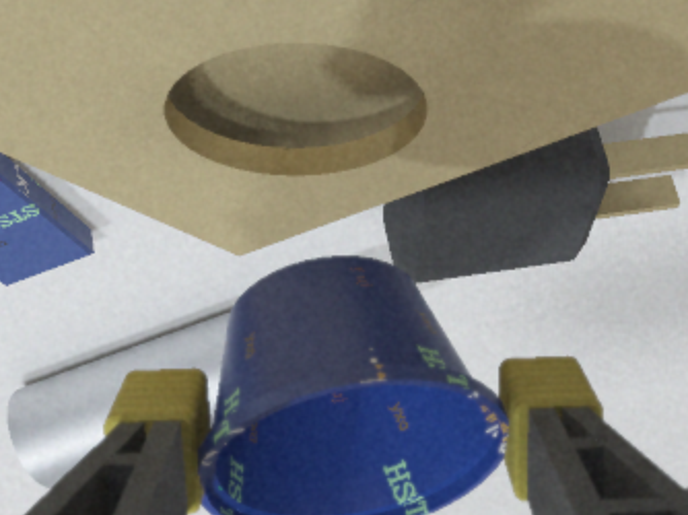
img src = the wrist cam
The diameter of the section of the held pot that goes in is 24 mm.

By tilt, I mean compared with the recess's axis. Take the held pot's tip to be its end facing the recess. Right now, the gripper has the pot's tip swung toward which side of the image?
Left
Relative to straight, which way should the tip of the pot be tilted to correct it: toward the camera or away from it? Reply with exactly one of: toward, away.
toward
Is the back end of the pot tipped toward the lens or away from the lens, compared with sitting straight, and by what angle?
Toward the lens, 13.8°
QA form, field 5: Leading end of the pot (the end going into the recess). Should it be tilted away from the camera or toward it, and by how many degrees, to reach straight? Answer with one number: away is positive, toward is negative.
-13.8°
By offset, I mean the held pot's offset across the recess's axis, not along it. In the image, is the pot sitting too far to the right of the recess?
Yes
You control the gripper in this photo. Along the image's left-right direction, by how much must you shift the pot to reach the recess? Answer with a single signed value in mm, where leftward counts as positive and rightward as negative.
+3 mm
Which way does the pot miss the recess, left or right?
right
